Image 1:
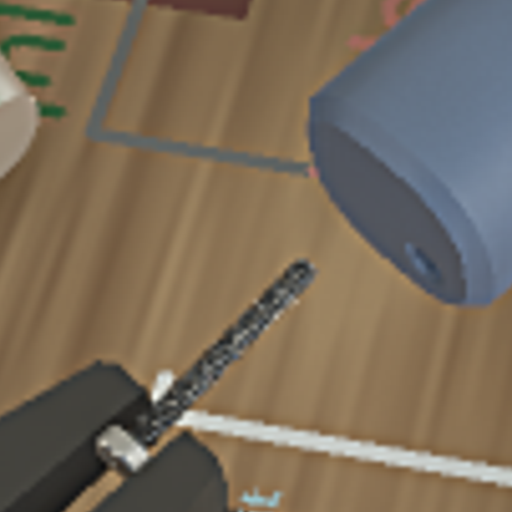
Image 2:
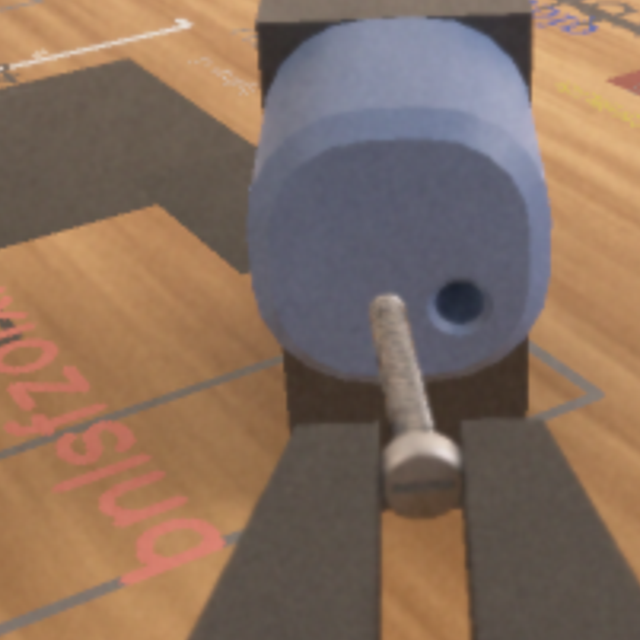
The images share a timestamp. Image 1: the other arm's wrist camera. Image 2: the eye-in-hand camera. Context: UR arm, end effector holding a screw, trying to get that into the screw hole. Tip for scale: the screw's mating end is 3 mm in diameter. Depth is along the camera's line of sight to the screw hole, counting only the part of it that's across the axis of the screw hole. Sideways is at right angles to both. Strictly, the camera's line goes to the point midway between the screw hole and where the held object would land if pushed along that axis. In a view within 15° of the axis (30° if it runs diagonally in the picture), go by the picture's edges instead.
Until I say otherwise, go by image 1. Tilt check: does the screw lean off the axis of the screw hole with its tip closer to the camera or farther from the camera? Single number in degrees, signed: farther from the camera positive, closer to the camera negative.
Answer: 6

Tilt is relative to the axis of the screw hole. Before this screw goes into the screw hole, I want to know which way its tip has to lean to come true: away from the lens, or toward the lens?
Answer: Toward the lens

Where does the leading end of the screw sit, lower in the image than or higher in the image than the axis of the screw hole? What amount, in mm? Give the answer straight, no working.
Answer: Higher, 8 mm

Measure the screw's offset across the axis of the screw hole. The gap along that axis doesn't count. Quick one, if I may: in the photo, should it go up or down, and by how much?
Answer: Down, 8 mm

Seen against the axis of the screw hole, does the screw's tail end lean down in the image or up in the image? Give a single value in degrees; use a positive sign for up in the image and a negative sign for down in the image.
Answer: -3
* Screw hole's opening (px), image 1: (424, 265)
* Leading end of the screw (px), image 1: (308, 267)
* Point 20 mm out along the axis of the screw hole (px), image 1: (281, 399)
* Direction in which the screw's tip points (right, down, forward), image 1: [0.60, -0.63, 0.49]
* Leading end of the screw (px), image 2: (386, 310)
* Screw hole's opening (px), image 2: (460, 306)
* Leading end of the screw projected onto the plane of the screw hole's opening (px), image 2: (386, 254)
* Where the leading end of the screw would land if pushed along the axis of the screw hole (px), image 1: (378, 204)

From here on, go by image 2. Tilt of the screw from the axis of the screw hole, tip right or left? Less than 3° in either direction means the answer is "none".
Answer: Left

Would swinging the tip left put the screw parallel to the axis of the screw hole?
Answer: No

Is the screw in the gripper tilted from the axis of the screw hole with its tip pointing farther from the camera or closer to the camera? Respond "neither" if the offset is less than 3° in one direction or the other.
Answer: Farther

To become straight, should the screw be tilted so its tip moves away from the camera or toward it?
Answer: It should be tilted so its tip moves toward the camera.
